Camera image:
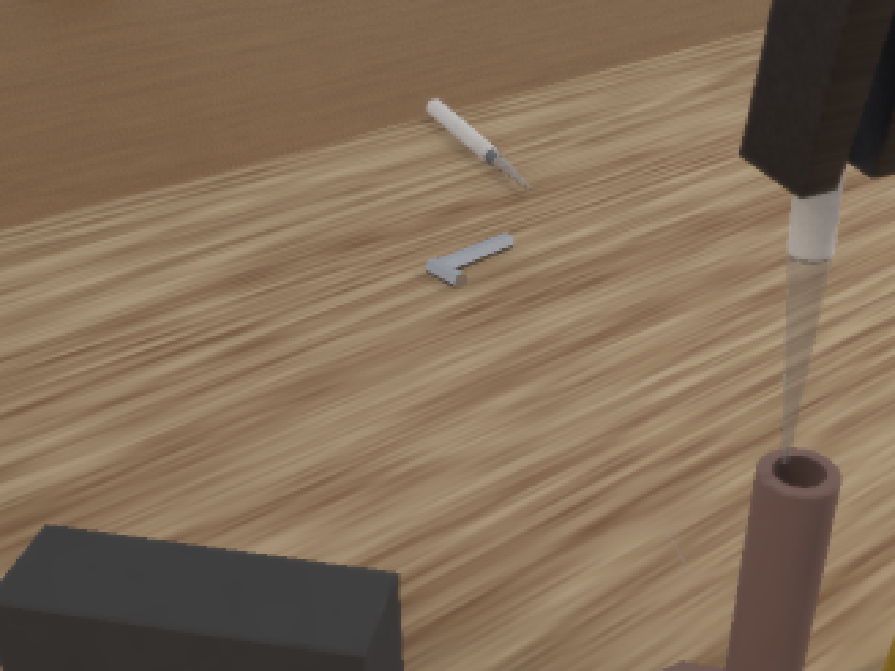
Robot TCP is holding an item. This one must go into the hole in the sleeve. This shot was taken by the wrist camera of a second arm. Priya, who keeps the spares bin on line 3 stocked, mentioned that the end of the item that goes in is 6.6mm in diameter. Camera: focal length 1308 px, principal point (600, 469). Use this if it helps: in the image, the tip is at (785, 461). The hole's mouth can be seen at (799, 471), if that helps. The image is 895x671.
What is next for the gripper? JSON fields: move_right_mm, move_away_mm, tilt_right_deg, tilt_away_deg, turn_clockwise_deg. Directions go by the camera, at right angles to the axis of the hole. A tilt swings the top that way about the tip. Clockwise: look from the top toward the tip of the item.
{"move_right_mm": 2.5, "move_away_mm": 1.0, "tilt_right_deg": 2, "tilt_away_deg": -4, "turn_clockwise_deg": 0}
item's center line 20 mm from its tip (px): (798, 351)
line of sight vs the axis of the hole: 55.1 deg
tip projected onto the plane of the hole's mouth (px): (783, 472)
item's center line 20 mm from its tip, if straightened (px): (802, 357)
